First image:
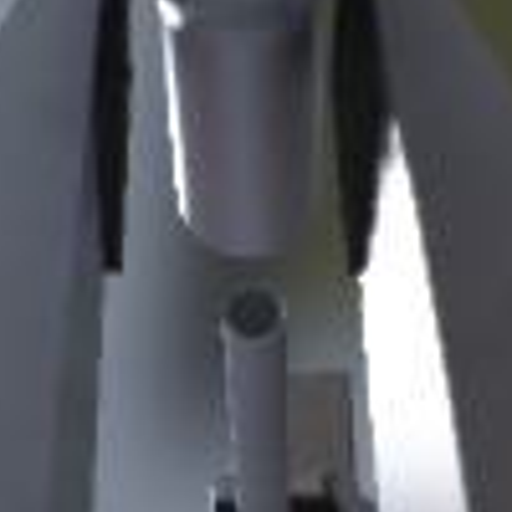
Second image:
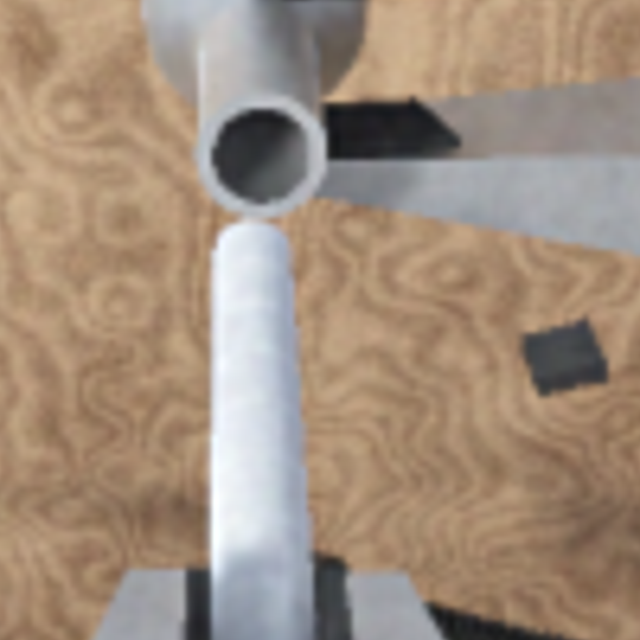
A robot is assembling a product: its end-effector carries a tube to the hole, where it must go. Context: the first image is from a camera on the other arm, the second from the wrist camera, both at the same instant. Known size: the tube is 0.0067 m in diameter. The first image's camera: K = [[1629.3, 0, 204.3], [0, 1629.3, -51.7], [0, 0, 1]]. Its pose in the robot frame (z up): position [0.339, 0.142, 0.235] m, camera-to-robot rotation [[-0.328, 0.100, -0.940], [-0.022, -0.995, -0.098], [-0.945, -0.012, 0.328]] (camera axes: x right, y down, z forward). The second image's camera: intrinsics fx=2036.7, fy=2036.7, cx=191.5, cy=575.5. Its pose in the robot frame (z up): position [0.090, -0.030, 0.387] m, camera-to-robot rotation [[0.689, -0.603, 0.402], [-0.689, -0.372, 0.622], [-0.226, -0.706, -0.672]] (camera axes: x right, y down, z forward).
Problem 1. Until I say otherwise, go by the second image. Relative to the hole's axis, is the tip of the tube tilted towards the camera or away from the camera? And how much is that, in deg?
0.0°
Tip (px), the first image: (254, 312)
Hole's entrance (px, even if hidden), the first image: (249, 195)
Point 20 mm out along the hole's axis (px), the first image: (254, 298)
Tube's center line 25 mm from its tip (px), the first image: (258, 413)
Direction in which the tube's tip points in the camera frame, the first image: [-0.04, -0.64, -0.77]
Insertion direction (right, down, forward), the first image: [-0.04, -0.64, -0.77]
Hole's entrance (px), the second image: (261, 156)
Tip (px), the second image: (253, 255)
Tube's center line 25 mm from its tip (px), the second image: (256, 383)
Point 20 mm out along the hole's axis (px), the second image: (264, 234)
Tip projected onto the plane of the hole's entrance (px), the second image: (250, 155)
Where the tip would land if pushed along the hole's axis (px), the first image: (248, 184)
